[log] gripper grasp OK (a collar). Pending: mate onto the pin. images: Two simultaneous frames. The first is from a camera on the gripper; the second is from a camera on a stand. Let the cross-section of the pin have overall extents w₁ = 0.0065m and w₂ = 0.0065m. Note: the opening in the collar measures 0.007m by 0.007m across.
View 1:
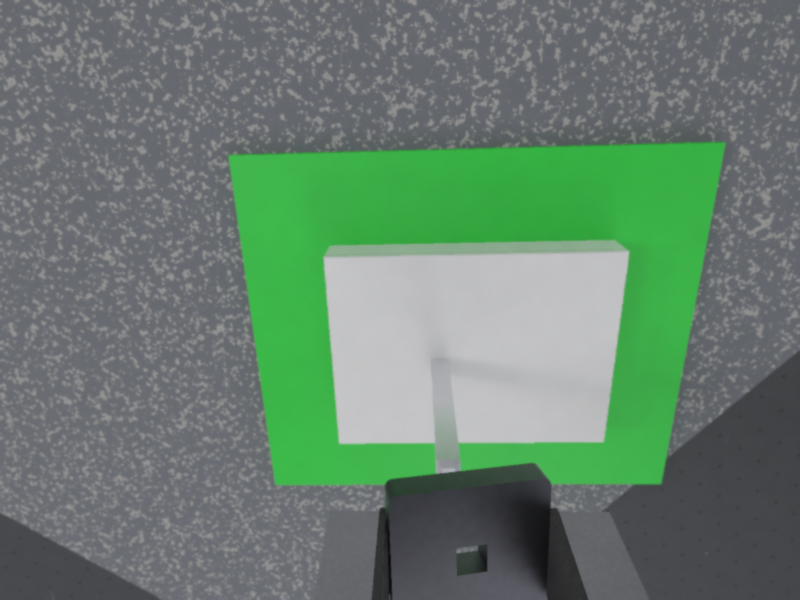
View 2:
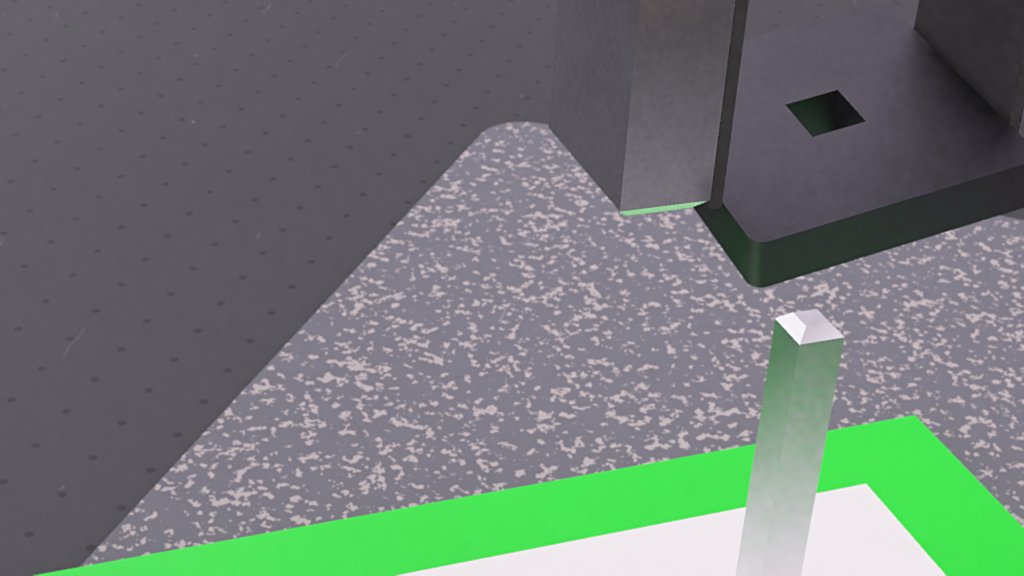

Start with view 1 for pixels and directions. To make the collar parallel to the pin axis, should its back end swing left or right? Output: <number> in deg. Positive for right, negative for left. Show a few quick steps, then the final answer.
Leading end at [463, 539]
10 mm back along its center line: [475, 569]
If it were straight, that would be at [467, 575]
The difference has a component of 9.2 px right
At about 4.66 px/mm, that's 9.2 / 4.66 = 2.0 mm
Its back end leans asin(2.0 / 10) = 12° that way, so its leading end points left
So: -12
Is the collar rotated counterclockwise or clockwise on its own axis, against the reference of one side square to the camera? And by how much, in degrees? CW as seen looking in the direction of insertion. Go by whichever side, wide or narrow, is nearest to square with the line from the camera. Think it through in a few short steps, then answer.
Across its leading end, its midline runs from [387, 549] to [536, 529]
Square to the camera, that would run from [392, 571] to [533, 508]
So it's rolled about 19° clockwise
So: Clockwise, 19 degrees
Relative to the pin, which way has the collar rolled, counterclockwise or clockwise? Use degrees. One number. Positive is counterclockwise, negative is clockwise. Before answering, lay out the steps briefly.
Across its leading end, its midline runs from [387, 549] to [536, 529]
Matched to the pin, that would run from [387, 549] to [536, 529]
So it's rolled about 0°
So: 0
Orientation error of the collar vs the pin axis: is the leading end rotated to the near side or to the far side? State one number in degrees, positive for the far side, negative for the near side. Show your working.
Leading end at [463, 539]
10 mm back along its center line: [475, 569]
If it were straight, that would be at [467, 575]
The difference has a component of 4.6 px to the near side
At about 3.44 px/mm, that's 4.6 / 3.44 = 1.3 mm
Its back end leans asin(1.3 / 10) = 7° that way, so its leading end points to the far side
So: 7
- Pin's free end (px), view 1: [448, 473]
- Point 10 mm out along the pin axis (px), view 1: [450, 499]
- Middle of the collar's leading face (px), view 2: [822, 159]
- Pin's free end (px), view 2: [811, 317]
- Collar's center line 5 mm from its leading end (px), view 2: [824, 126]
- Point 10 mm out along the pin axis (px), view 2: [822, 249]
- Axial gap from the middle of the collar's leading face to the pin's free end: 22.8 mm
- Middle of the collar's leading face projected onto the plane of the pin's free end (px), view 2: [796, 319]
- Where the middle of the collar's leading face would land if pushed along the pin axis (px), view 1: [456, 473]
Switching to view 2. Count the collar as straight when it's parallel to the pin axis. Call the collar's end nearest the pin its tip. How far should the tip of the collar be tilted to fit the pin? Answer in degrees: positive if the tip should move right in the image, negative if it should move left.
-4°
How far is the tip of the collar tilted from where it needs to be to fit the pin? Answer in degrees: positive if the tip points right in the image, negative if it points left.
+4°
